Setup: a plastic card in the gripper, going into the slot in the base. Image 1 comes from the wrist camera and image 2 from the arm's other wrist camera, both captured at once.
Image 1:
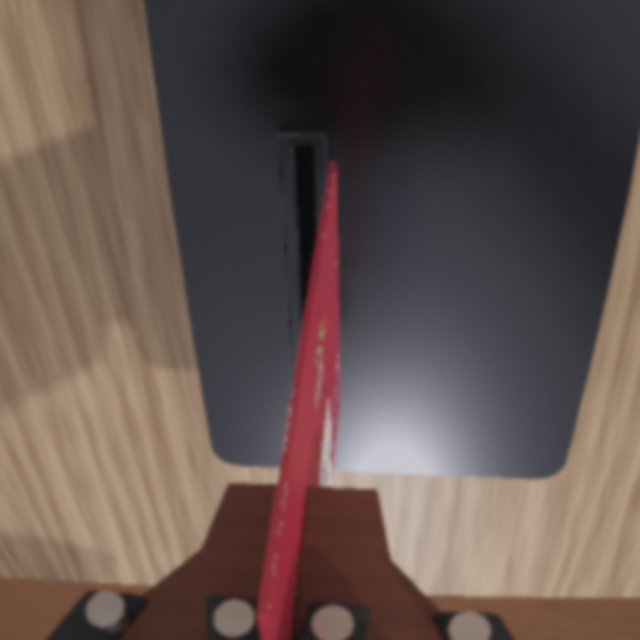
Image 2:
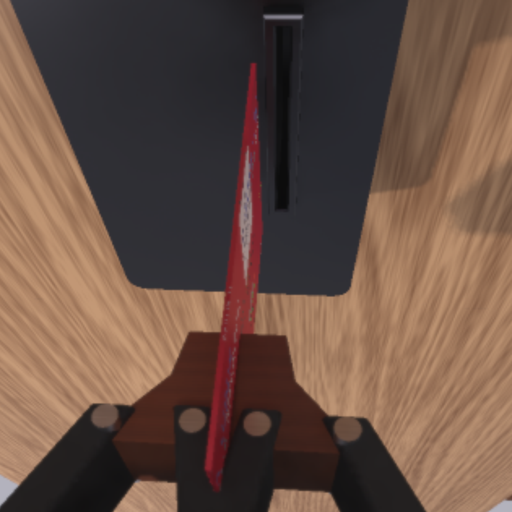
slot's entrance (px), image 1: (308, 280)
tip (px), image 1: (335, 293)
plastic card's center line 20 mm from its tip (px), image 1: (326, 364)
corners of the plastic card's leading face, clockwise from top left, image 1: (330, 168), (336, 168), (340, 396), (335, 396)
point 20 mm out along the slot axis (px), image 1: (296, 347)
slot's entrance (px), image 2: (282, 135)
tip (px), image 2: (257, 160)
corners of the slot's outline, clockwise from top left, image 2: (275, 28), (290, 28), (286, 210), (276, 210)
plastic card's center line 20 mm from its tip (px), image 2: (252, 222)
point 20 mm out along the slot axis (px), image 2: (278, 195)
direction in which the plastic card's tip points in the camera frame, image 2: [0.07, -0.88, 0.47]
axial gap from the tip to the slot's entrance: 7 mm
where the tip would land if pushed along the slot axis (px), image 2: (259, 141)
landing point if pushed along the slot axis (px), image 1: (338, 272)
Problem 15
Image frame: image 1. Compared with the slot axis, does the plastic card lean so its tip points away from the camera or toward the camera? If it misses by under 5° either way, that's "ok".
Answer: ok
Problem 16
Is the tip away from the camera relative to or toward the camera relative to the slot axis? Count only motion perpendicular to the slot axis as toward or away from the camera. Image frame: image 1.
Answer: toward
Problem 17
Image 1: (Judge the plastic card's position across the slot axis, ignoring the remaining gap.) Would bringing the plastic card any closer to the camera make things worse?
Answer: Yes
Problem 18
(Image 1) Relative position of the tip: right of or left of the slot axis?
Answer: right
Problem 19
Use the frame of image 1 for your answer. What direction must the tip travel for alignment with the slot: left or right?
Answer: left
